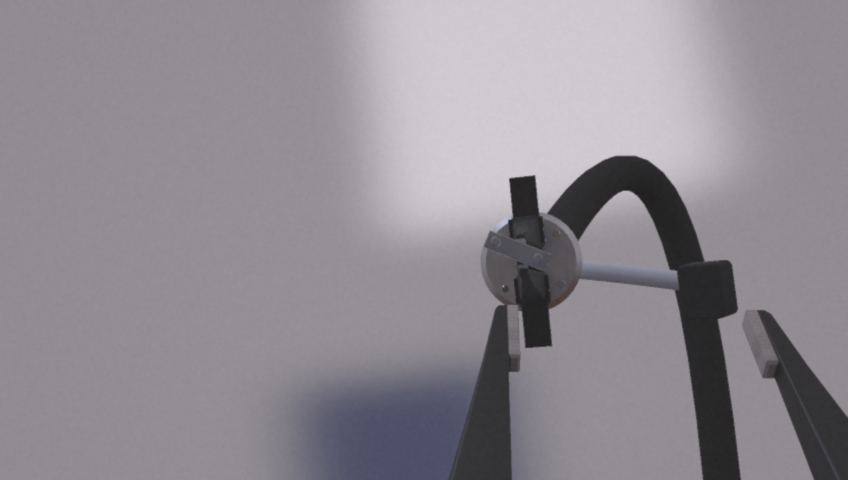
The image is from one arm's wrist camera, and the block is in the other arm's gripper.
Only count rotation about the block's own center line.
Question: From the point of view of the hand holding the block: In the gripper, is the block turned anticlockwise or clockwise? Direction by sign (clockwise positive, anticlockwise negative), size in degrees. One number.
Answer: -27
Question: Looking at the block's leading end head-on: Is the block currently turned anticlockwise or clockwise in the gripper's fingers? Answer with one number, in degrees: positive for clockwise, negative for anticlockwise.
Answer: 27
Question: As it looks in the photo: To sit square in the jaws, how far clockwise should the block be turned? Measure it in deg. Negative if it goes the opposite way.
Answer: -27
